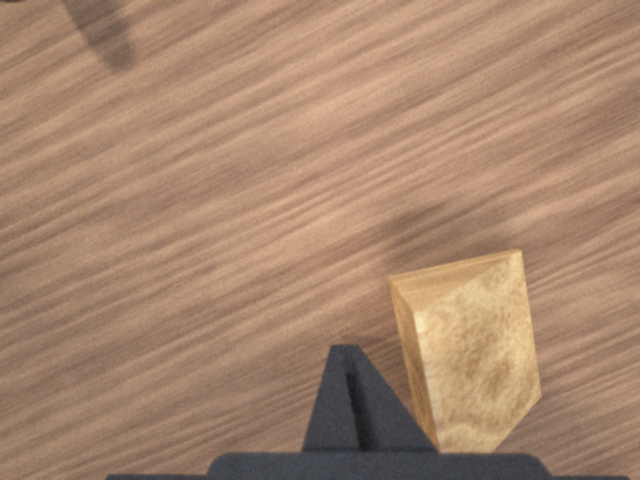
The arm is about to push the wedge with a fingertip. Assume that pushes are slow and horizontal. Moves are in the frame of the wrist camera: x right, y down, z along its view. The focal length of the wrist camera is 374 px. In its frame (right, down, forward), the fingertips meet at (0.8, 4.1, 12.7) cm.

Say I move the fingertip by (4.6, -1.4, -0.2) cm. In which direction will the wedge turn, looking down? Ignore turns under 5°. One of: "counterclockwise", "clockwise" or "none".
clockwise

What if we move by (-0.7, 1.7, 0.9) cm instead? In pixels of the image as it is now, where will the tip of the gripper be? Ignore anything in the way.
(323, 399)
